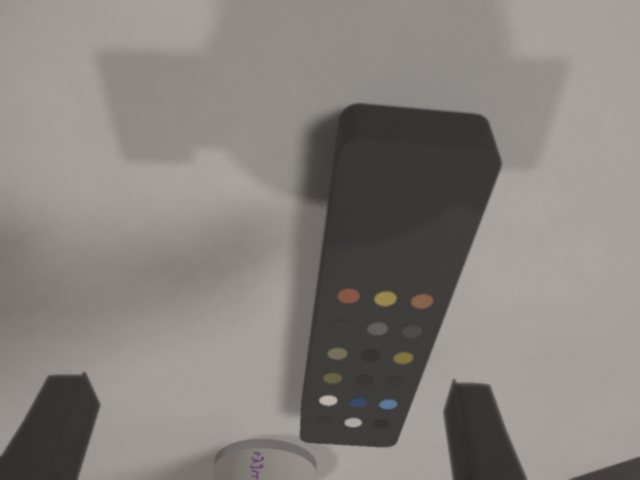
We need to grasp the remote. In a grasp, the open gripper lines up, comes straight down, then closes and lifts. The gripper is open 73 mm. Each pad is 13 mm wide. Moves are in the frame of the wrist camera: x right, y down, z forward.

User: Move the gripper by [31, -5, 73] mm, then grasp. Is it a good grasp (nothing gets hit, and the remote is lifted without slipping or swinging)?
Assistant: No.
